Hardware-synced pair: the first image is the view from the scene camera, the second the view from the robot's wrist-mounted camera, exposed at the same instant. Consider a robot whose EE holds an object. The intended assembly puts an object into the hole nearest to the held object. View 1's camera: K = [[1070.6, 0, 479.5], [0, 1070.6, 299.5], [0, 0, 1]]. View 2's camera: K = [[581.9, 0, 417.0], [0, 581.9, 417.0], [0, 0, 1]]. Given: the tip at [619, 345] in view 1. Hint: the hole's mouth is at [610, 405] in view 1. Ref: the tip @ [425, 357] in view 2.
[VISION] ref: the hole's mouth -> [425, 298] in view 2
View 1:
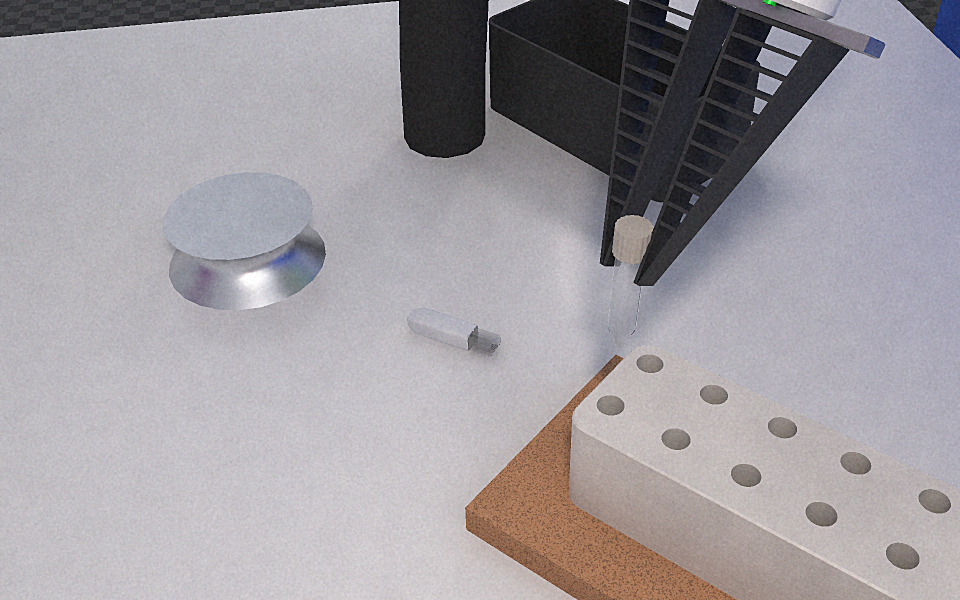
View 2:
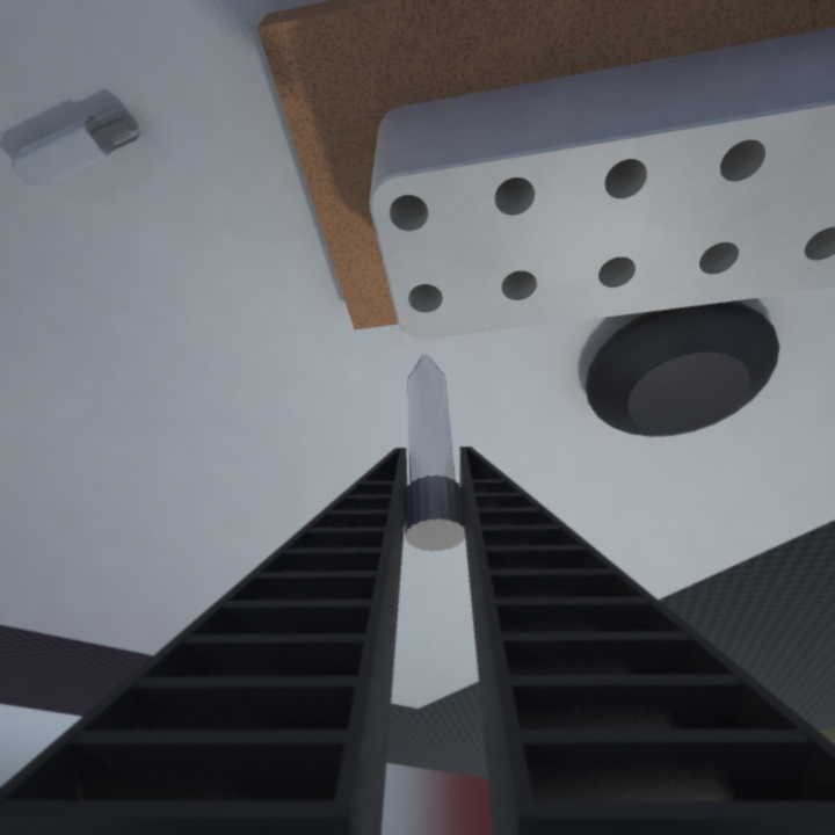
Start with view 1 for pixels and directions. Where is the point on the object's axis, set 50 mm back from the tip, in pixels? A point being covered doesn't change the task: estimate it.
[630, 257]

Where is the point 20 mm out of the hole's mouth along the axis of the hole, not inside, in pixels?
[613, 374]

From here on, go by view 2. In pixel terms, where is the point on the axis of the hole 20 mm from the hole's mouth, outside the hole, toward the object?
[425, 333]

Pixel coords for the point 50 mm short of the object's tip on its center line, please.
[432, 483]

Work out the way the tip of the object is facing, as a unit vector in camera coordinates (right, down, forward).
[-0.03, -0.74, 0.67]

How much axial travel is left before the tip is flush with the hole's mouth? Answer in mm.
35.7 mm

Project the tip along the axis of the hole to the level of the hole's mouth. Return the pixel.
[425, 292]

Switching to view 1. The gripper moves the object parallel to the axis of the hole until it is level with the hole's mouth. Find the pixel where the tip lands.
[614, 401]

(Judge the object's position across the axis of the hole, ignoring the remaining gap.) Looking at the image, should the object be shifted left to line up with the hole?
Yes

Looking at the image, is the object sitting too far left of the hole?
No

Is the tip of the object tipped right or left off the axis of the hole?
left

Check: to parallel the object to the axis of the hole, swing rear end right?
no

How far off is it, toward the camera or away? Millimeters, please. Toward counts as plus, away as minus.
-2.4 mm

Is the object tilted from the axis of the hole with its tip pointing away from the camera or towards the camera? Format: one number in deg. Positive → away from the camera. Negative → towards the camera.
1
